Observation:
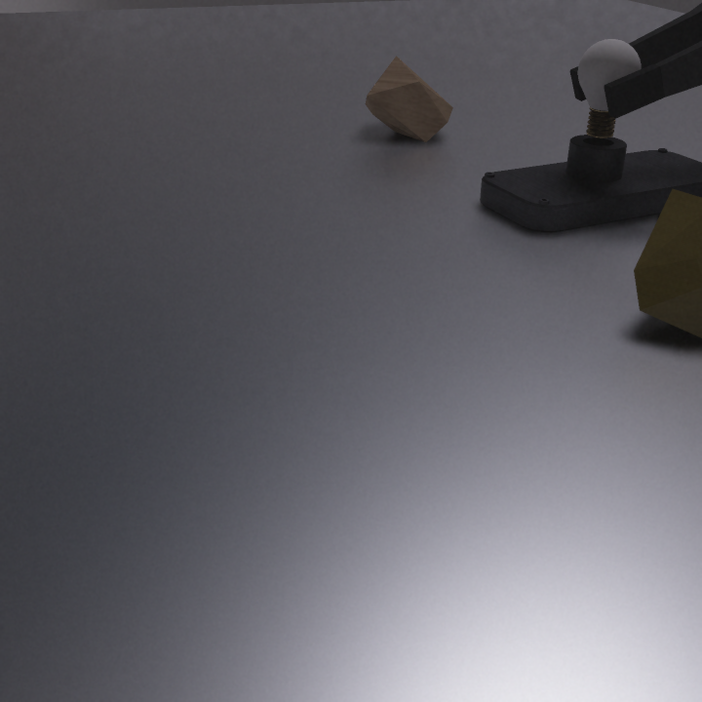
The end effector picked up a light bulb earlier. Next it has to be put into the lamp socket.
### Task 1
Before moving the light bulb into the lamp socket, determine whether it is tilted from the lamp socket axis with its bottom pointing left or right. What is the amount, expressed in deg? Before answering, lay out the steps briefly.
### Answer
Bottom at (599, 134)
30 mm back along its center line: (610, 64)
If it were straight, that would be at (610, 63)
The difference has a component of 0.2 px right
At about 2.46 px/mm, that's 0.2 / 2.46 = 0.1 mm
Its tail end leans asin(0.1 / 30) = 0° that way
Answer: 0°
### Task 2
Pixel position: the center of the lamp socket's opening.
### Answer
(598, 141)
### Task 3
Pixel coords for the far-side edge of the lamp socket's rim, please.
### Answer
(599, 137)
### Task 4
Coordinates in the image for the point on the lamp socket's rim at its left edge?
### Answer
(583, 140)
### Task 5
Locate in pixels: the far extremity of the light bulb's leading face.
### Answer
(600, 130)
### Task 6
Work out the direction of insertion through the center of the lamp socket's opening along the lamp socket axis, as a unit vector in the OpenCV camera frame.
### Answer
[-0.03, 0.89, 0.46]
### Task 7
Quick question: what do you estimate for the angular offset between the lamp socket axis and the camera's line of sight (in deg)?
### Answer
75°
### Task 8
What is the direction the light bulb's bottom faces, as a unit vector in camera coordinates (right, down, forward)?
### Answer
[-0.02, 0.87, 0.50]
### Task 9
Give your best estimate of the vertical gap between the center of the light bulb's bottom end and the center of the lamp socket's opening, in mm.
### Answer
3.0 mm
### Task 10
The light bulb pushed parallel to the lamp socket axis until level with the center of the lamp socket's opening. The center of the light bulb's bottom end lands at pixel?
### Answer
(598, 141)
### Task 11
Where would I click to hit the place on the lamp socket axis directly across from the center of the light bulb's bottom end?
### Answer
(599, 134)
